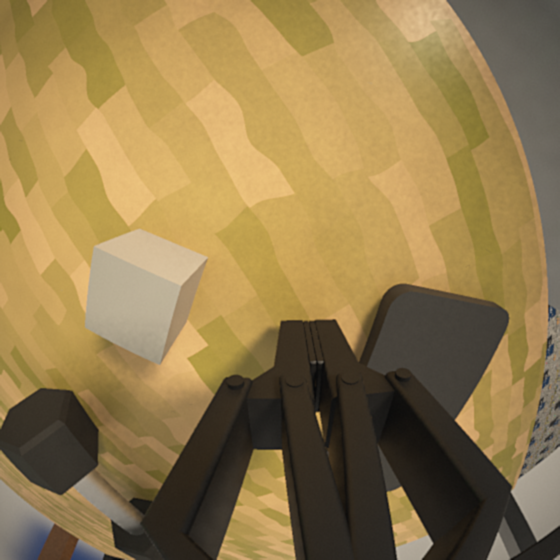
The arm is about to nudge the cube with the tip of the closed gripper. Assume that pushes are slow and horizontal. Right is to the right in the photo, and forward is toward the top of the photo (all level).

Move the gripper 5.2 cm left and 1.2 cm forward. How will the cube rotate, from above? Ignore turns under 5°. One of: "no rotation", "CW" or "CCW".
CW
